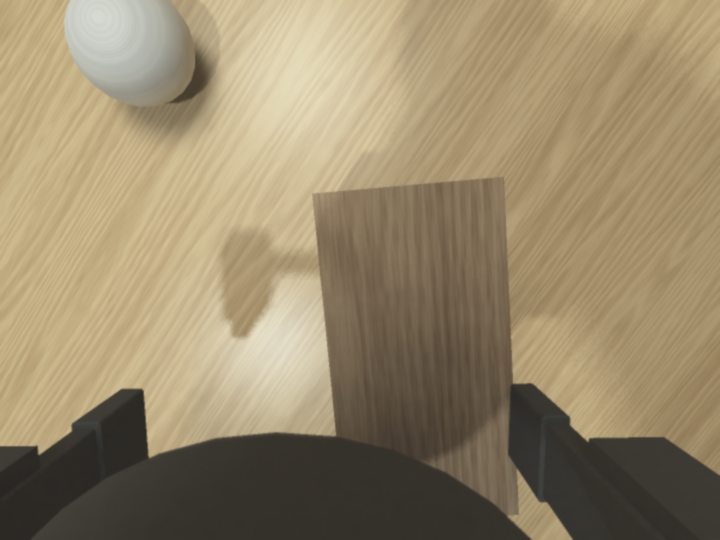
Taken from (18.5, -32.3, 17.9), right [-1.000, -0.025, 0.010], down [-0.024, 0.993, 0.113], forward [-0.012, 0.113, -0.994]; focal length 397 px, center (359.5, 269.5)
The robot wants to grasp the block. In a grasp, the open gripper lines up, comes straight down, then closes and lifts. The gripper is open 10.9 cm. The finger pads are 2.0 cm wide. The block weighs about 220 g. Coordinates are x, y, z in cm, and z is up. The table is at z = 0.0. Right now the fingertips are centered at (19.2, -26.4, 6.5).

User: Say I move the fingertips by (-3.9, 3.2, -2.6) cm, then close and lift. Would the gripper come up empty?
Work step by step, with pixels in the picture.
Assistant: Open fingertips: (289, 474) and (578, 470)
Their height above the table: 3.9 cm
Way in: clear.
The fingers overlap it by 2.6 cm from their tips.
Width at the pads: 5.5 cm
Once gripped, the pads press on it head-on.
Weight: about 220 g
Center of mass: (406, 332), 5.0 cm horizontally from the middle of where it's gripped
The pads can hold that.
Answer: No.
